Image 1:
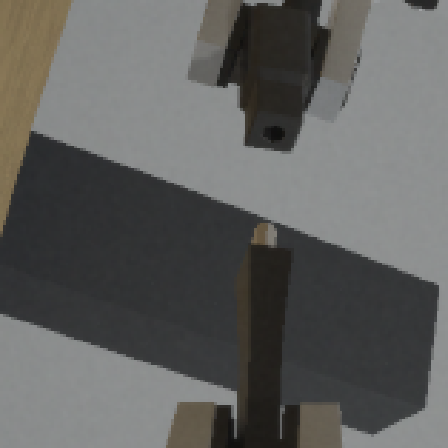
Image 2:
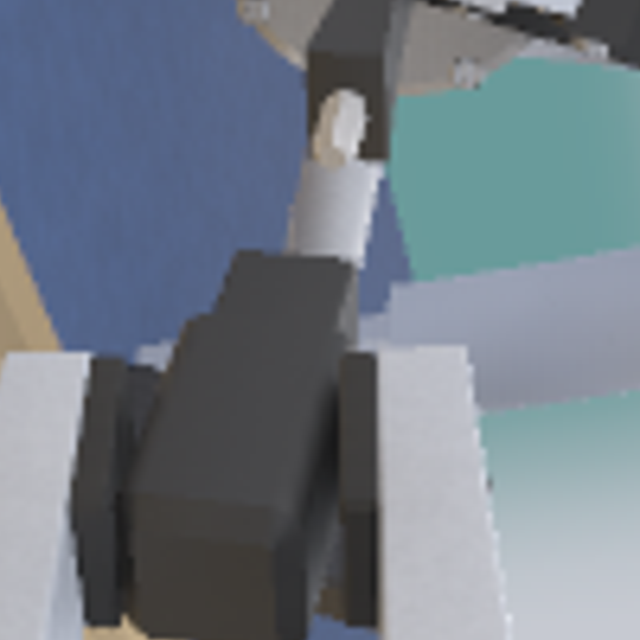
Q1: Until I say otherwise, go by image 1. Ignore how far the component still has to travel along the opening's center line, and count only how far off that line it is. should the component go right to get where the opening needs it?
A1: yes

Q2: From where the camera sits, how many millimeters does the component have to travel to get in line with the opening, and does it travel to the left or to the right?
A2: 1 mm, to the right

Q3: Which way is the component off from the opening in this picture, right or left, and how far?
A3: Left, 1 mm

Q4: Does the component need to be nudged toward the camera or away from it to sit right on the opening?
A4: Away from it

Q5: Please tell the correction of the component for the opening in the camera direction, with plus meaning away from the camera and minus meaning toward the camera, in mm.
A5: +1 mm

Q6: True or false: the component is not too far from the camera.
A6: True
